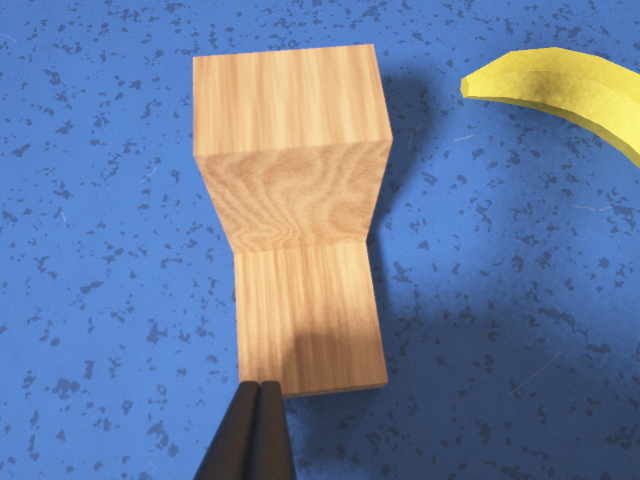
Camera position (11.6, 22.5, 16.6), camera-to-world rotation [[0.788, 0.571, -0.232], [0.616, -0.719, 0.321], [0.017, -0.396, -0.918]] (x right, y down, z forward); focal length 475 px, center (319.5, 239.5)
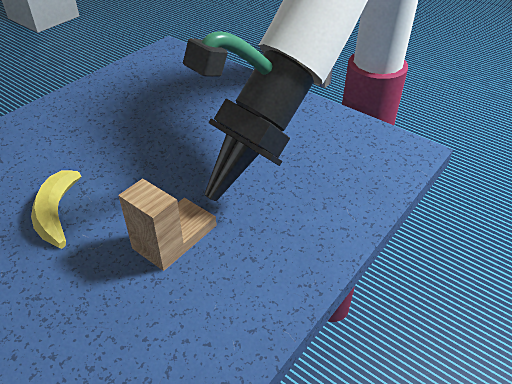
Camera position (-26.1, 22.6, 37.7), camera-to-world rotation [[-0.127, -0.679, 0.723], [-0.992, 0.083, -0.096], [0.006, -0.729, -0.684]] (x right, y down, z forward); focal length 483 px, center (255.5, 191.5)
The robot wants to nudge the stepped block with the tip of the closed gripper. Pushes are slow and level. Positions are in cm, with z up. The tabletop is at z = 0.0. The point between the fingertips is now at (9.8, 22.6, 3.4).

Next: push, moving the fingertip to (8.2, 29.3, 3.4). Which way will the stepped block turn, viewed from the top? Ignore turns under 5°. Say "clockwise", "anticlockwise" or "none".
anticlockwise

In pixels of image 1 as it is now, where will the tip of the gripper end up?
(361, 188)

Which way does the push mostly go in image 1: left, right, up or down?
up

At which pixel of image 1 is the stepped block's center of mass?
(297, 212)

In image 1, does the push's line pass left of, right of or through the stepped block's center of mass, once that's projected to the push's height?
Right of it
